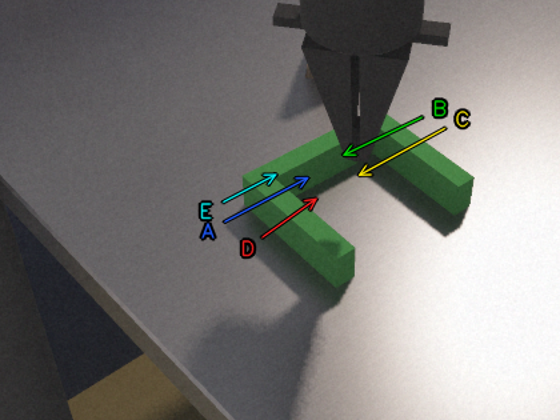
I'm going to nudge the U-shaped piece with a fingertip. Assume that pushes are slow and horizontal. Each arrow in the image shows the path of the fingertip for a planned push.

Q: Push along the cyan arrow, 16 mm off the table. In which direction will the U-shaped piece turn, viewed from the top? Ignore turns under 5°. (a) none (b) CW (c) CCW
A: b

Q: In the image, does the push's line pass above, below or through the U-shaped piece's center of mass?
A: Above it

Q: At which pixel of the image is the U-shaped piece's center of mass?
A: [345, 181]

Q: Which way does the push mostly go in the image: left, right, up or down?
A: right

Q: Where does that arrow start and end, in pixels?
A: From [223, 202] to [275, 174]
